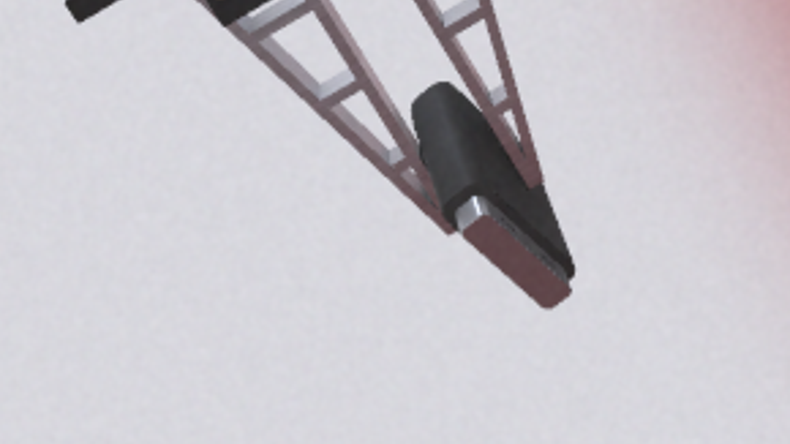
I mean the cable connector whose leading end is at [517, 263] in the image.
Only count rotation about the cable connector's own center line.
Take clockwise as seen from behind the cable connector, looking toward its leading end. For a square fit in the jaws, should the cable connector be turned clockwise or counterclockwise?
counterclockwise

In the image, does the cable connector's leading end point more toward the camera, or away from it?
toward

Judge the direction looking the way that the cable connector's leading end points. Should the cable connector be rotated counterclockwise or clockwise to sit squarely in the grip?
counterclockwise
